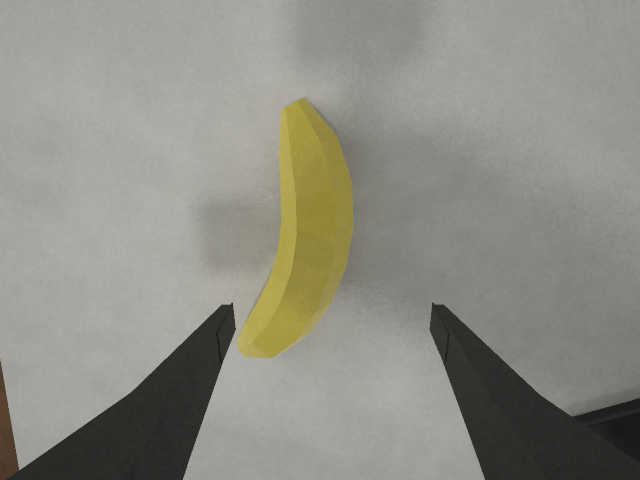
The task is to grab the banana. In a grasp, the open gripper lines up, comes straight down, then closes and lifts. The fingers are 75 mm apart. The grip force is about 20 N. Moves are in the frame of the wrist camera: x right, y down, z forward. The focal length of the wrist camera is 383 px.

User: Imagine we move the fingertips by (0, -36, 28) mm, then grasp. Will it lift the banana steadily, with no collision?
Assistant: Yes.

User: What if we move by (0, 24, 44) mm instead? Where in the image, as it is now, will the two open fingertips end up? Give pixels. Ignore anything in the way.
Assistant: (254, 347) and (405, 347)
